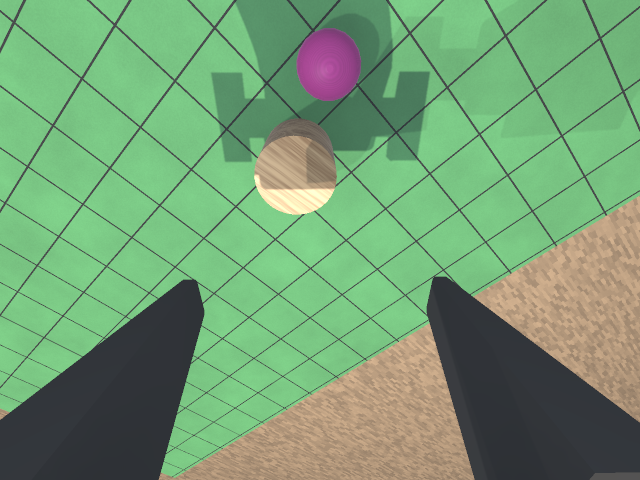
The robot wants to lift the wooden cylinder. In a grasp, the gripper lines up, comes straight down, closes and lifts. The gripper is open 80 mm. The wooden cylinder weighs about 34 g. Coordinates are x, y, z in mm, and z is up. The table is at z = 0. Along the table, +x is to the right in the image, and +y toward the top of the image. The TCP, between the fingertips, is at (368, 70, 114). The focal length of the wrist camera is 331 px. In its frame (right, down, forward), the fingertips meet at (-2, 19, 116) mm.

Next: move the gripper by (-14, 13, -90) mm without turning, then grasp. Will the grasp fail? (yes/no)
no

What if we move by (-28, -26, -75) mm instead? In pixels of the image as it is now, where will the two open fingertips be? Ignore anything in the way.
(199, 245) and (336, 243)

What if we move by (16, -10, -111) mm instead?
(279, 194) and (401, 193)

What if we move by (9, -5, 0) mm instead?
(227, 306) and (451, 303)

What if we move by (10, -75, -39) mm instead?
(263, 352) and (404, 350)
